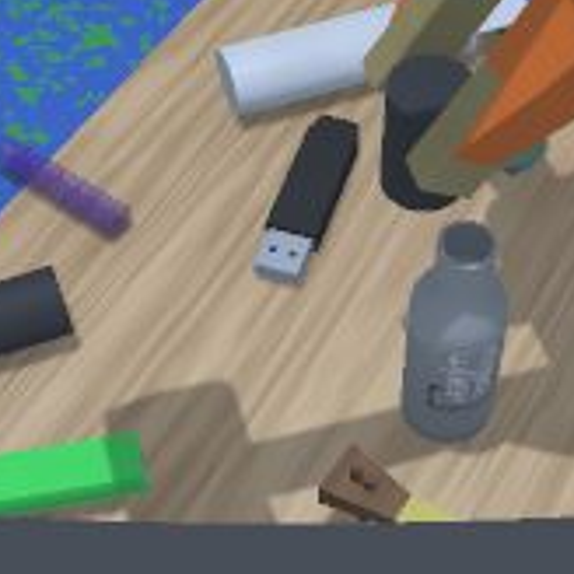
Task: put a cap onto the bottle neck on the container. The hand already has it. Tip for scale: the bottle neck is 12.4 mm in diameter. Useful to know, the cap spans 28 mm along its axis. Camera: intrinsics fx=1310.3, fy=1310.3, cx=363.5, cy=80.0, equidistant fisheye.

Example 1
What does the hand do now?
Shift the cap 10.6 mm right and 14.9 mm toward the camera. Then guide it straight on.

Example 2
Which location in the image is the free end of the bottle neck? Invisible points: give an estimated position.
[467, 243]

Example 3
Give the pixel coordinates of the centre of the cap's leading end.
[421, 179]

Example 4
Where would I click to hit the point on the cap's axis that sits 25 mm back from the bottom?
[431, 98]

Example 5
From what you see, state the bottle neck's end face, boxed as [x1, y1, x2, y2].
[436, 219, 498, 268]

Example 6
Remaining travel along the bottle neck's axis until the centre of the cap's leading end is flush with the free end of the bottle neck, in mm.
1.0 mm

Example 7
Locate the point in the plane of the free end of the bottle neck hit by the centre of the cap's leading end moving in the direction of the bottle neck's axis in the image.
[421, 181]
